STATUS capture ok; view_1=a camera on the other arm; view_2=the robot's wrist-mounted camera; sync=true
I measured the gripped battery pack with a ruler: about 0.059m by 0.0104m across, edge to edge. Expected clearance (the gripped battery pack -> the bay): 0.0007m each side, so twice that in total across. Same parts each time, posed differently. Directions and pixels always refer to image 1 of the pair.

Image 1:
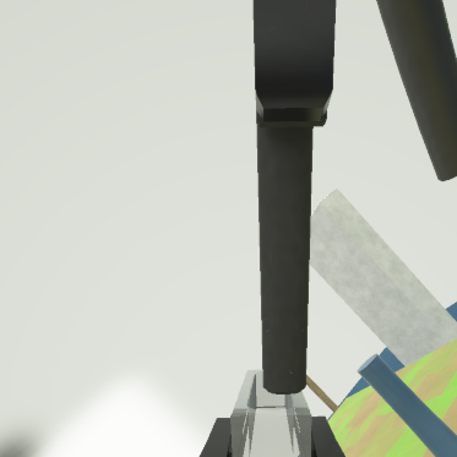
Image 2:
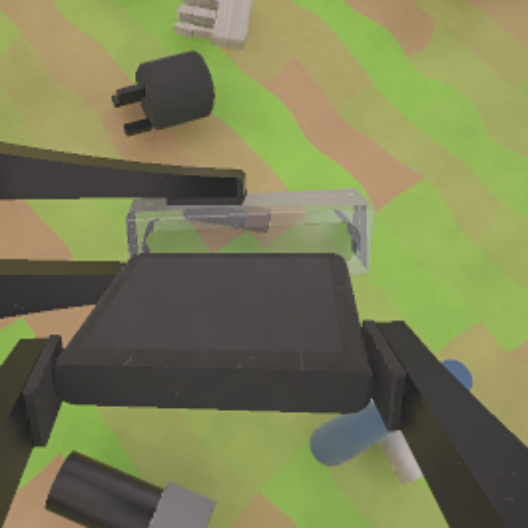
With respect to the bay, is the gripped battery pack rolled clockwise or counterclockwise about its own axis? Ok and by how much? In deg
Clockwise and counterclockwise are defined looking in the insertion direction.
0°
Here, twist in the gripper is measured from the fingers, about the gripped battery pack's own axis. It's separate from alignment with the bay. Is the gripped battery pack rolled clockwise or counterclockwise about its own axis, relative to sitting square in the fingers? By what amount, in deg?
0°
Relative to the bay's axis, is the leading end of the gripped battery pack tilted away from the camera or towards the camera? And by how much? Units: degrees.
Away, 8°
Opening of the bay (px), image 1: (270, 385)

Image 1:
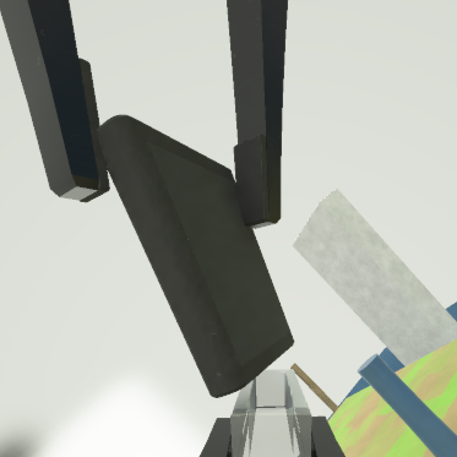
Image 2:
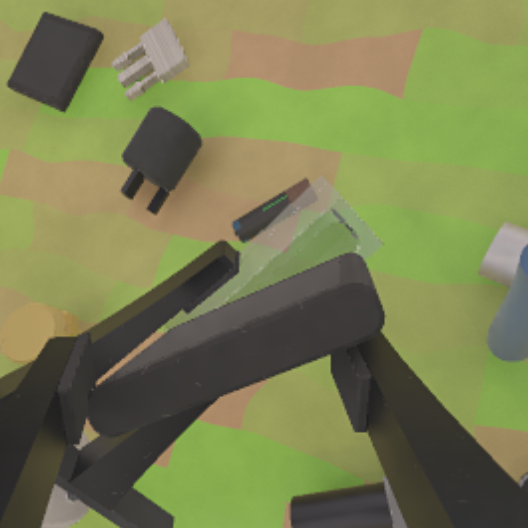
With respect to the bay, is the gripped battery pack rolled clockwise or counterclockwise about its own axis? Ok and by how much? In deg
Clockwise, 18°
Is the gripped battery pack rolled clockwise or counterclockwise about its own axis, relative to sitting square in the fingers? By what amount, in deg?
Counterclockwise, 22°
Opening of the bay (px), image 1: (270, 385)

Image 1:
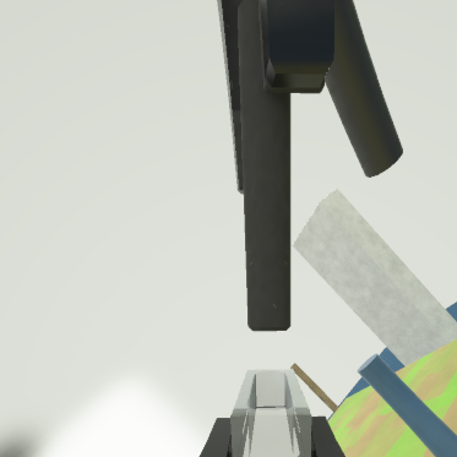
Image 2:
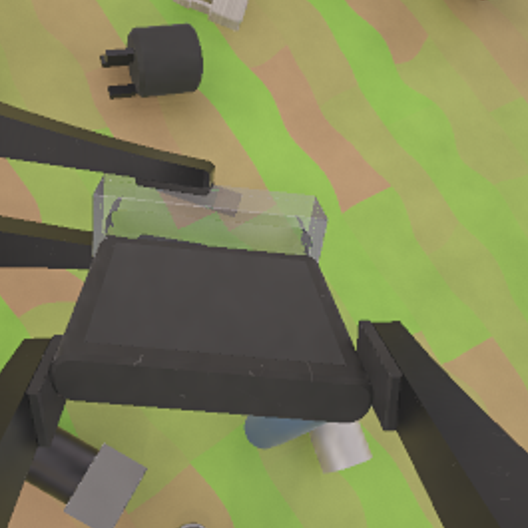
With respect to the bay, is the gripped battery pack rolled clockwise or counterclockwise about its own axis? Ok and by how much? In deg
0°
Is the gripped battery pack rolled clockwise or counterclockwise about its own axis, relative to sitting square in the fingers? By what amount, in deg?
Clockwise, 9°
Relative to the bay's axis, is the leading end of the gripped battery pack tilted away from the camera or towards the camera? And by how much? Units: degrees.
0°
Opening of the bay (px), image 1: (270, 385)

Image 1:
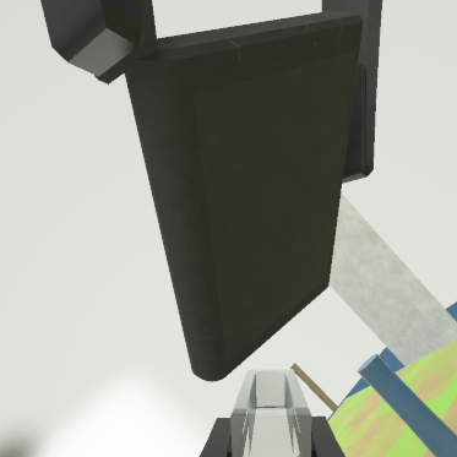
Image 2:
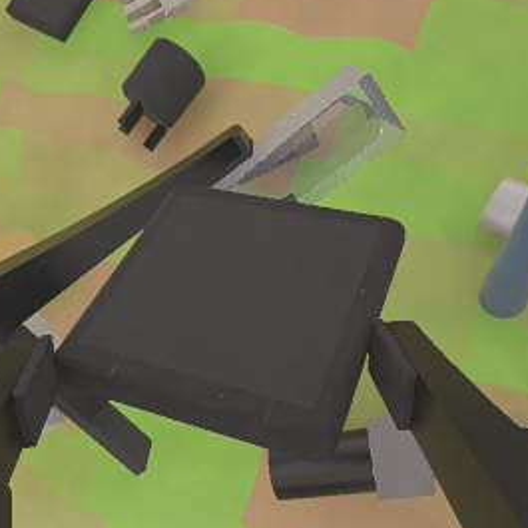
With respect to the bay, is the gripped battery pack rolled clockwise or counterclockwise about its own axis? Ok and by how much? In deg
Clockwise, 37°
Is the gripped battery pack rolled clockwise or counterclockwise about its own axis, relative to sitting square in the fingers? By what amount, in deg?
Counterclockwise, 5°
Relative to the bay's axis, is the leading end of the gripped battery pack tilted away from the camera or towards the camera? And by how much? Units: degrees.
Away, 34°
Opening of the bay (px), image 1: (270, 385)
